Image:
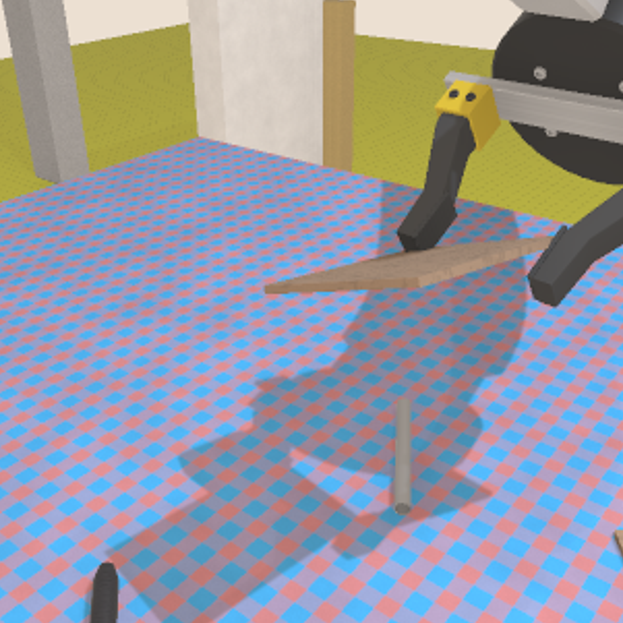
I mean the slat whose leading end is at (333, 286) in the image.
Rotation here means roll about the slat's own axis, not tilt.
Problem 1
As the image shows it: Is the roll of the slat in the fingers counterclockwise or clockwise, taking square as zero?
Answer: counterclockwise
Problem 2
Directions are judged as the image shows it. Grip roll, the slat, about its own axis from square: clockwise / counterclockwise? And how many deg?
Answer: 21° counterclockwise
